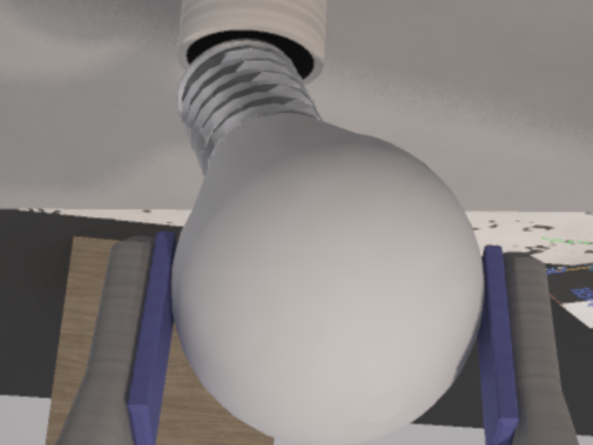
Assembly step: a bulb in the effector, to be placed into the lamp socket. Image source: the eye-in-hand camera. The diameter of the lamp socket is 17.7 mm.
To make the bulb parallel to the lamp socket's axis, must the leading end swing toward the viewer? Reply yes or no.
Yes
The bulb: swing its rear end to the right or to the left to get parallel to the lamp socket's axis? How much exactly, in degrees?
19° left
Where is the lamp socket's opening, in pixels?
[250, 61]
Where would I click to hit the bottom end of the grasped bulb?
[235, 86]
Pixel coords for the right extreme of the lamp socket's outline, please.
[314, 66]
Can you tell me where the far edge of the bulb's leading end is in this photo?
[240, 129]
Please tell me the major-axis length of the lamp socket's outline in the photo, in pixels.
129
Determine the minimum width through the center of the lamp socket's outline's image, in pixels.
59
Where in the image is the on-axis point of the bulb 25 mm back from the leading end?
[292, 209]
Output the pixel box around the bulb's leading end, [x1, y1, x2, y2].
[179, 39, 289, 131]
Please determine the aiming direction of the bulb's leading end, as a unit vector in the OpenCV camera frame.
[-0.36, -0.61, 0.71]
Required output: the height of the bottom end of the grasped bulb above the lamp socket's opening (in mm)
4.3
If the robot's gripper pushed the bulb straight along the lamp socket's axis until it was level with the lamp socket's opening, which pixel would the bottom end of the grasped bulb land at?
[237, 58]
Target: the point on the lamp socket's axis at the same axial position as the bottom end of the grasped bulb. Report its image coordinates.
[248, 89]
